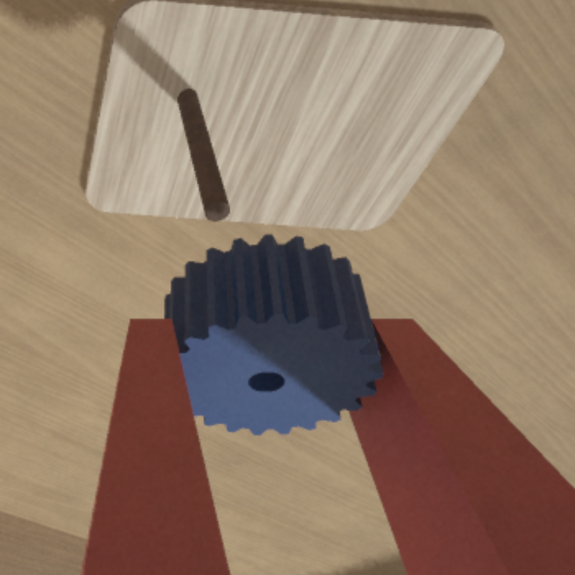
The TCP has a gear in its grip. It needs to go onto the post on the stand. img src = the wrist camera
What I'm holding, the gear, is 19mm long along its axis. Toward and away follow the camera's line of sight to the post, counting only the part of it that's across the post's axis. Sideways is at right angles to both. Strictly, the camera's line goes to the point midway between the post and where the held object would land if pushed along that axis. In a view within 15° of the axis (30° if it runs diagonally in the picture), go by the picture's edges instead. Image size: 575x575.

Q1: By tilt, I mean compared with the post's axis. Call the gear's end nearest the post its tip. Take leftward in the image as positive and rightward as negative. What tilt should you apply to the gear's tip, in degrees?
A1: 7.2°
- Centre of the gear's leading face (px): [258, 304]
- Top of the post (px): [217, 212]
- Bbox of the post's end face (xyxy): [205, 202, 230, 221]
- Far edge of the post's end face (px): [220, 220]
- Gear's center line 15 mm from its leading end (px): [264, 366]
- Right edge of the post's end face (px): [230, 208]
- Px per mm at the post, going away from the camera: 3.3
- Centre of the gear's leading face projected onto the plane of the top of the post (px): [231, 210]
